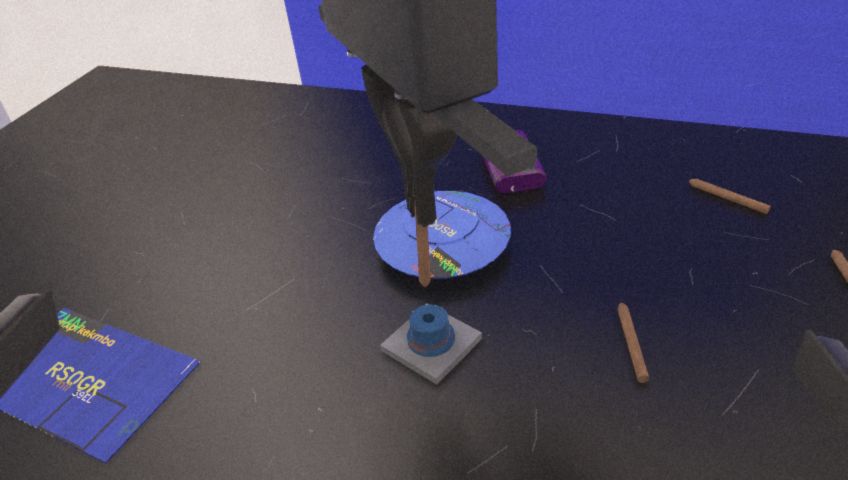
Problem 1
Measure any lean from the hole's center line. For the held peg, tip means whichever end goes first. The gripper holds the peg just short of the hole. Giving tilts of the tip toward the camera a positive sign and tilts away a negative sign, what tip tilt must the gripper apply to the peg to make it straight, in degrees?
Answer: -1.9°
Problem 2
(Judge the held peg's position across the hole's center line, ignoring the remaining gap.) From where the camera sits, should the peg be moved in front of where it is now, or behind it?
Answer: behind
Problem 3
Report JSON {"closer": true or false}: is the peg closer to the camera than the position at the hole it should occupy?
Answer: {"closer": true}
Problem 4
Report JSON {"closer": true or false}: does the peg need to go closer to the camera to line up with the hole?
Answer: {"closer": false}
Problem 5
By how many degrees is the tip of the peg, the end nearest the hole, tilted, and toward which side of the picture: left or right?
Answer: 2.6° to the left
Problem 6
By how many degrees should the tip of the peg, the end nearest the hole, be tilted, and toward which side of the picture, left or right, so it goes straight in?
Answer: 2.6° to the right
